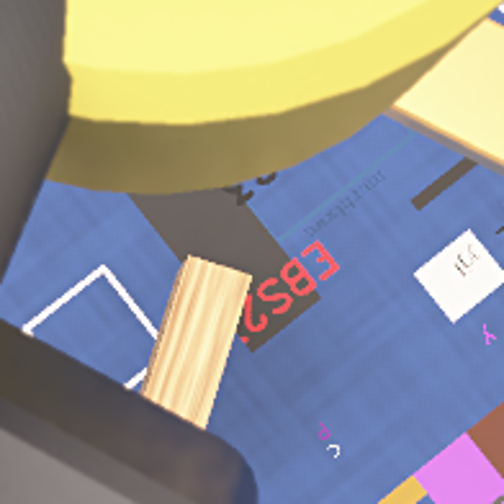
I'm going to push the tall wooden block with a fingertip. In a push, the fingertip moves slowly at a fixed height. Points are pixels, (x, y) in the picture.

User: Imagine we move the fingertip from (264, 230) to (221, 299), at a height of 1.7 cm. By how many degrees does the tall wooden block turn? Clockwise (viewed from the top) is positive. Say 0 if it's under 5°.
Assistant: 0
